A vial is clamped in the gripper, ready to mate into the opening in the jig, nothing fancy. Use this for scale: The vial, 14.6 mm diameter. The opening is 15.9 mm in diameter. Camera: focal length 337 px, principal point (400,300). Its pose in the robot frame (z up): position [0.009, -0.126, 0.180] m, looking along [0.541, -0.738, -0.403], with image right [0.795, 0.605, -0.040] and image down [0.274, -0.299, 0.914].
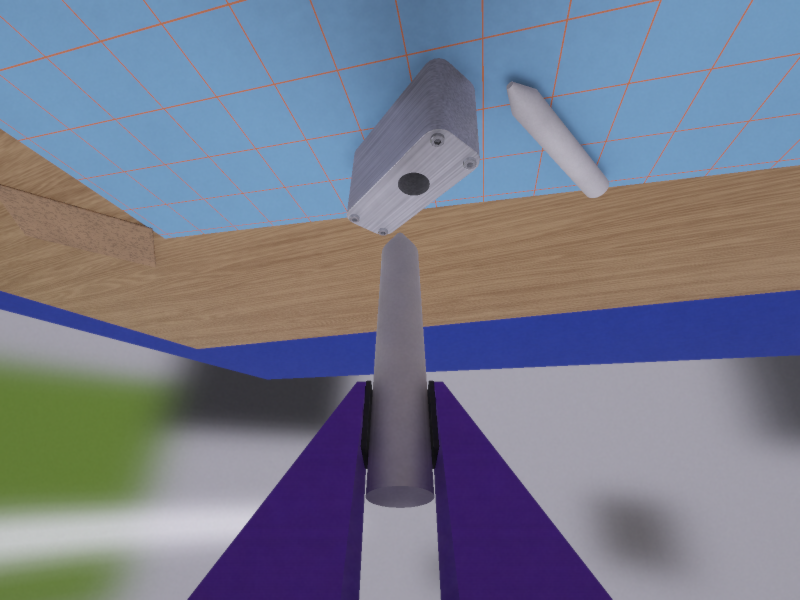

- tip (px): (399,236)
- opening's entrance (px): (413,184)
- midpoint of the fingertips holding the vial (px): (400,393)
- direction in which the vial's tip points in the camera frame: [0.00, -0.69, 0.72]
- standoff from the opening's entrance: 37.5 mm
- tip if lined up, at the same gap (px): (411,249)
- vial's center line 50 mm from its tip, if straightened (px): (394,350)
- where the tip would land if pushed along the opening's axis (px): (403,169)
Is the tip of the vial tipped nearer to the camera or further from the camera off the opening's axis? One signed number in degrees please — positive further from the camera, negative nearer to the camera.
23
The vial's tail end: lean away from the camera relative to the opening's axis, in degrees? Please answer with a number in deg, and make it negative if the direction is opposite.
-23
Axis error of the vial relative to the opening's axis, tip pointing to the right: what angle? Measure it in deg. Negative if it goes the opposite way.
-2
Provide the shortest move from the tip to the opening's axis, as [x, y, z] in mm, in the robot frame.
[10.1, -4.5, 0.0]
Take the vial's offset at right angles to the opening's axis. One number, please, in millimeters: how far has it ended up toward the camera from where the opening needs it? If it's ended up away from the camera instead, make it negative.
+9.6 mm
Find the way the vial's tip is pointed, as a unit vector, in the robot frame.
[0.20, -0.33, -0.92]
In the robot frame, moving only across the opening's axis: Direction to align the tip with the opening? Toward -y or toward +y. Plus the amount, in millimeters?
-y, 4.5 mm
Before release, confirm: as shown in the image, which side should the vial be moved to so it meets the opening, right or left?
Right
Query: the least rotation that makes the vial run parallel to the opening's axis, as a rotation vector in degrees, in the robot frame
[19, 12, 0]
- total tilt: 23°
